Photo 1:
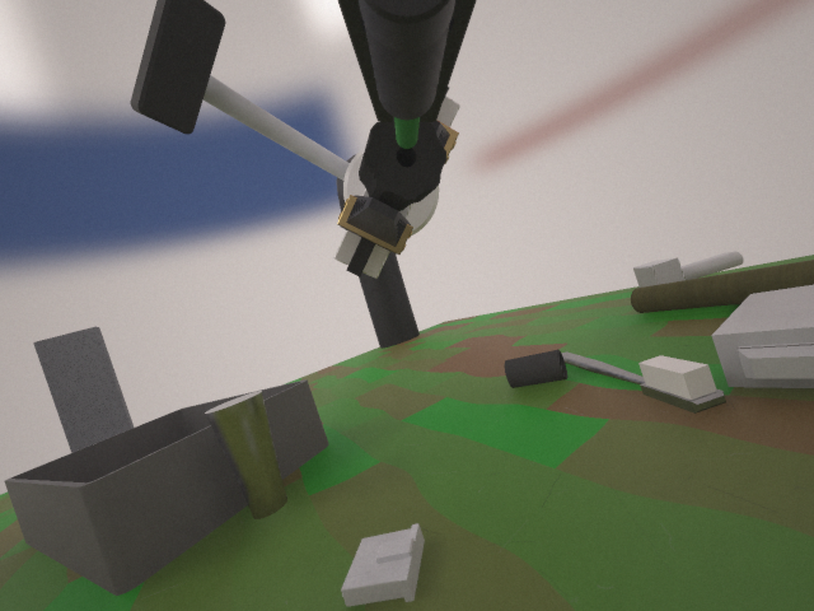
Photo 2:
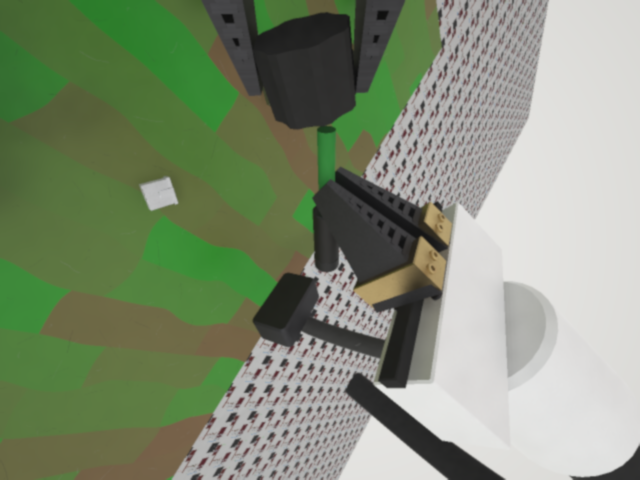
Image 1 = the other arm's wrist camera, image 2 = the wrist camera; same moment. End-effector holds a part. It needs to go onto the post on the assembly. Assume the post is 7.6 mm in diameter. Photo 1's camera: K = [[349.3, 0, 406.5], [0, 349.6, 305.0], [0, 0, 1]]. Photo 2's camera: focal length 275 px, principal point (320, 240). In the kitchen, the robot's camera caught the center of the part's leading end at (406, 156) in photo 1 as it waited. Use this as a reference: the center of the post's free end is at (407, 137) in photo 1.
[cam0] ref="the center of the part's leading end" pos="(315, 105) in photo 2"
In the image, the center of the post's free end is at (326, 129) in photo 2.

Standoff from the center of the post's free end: 8.5 mm
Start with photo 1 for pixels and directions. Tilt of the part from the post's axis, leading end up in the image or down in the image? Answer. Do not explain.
Up
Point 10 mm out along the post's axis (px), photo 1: (407, 145)
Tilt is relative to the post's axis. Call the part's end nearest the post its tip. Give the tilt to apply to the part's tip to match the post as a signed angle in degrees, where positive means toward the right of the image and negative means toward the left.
-12°
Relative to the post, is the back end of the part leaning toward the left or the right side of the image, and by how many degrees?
Toward the left side, 12 degrees
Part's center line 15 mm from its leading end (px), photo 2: (306, 61)
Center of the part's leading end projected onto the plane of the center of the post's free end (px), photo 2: (316, 128)
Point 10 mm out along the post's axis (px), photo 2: (326, 102)
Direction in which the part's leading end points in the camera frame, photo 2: [0.20, 0.60, 0.78]
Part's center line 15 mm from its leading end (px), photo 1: (398, 168)
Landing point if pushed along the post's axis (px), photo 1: (406, 150)
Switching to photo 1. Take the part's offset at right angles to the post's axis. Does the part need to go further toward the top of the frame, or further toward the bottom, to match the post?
Further toward the top
